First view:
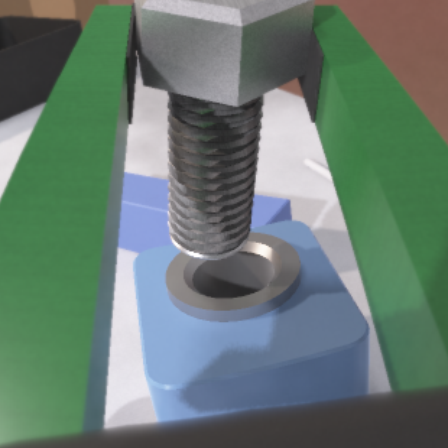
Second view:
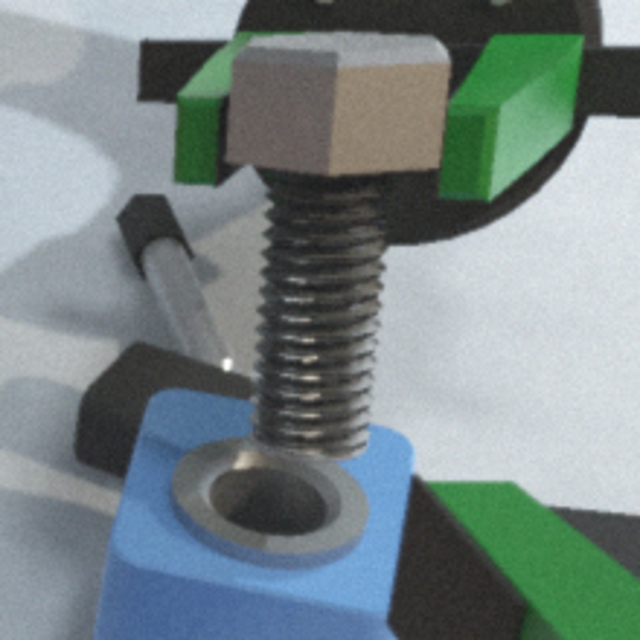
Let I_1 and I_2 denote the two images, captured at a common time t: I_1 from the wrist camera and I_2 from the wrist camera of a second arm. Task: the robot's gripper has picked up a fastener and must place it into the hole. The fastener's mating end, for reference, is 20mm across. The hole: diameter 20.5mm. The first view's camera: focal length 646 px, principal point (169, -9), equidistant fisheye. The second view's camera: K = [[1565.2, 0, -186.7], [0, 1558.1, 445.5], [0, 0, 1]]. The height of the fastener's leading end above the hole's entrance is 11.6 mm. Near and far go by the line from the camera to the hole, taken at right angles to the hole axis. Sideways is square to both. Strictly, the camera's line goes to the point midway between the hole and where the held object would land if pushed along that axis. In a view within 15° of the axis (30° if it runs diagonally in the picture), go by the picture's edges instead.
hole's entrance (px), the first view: (232, 268)
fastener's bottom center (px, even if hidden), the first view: (209, 232)
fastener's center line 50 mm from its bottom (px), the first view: (217, 51)
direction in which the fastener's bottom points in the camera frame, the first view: [0.00, 0.91, 0.41]
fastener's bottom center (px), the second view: (307, 445)
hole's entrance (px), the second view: (269, 492)
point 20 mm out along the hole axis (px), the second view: (291, 397)
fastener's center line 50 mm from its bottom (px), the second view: (332, 149)
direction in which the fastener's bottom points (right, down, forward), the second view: [0.03, 0.94, 0.34]
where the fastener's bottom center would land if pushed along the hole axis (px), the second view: (294, 498)
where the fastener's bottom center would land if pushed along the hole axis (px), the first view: (215, 270)

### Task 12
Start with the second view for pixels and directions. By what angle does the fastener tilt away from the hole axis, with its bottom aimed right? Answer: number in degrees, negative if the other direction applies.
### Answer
+8

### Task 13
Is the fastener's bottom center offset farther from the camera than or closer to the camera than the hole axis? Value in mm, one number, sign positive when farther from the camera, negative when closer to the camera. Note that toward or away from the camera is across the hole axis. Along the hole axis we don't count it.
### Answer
-0.3

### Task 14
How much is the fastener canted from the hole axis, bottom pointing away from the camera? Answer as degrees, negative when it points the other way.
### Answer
-14

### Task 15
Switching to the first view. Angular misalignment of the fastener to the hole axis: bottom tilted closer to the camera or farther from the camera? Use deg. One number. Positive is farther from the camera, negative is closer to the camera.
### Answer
+14

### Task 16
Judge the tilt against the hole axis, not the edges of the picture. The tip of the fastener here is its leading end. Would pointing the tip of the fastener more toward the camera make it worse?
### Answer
No

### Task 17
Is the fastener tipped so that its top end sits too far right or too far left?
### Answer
right

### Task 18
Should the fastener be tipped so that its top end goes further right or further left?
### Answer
left
